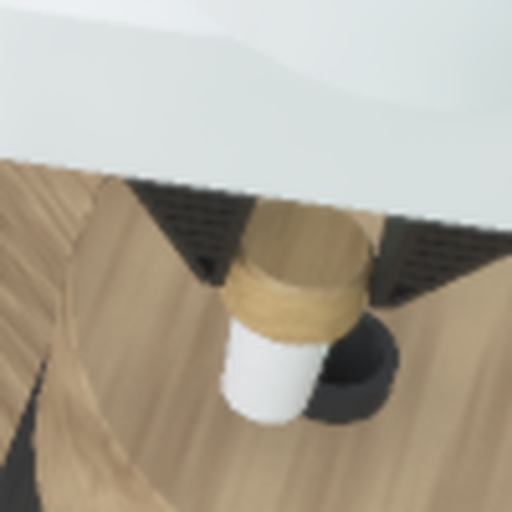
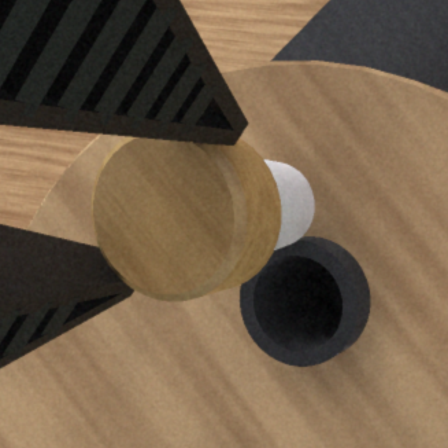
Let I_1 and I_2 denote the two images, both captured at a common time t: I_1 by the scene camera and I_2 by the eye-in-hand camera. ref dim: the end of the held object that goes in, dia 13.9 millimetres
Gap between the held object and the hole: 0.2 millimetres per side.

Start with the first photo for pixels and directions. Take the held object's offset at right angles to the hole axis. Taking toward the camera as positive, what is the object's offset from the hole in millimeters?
13 mm
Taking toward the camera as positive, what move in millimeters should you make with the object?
-13 mm
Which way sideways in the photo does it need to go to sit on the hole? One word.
right
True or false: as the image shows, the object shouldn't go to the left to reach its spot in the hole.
True
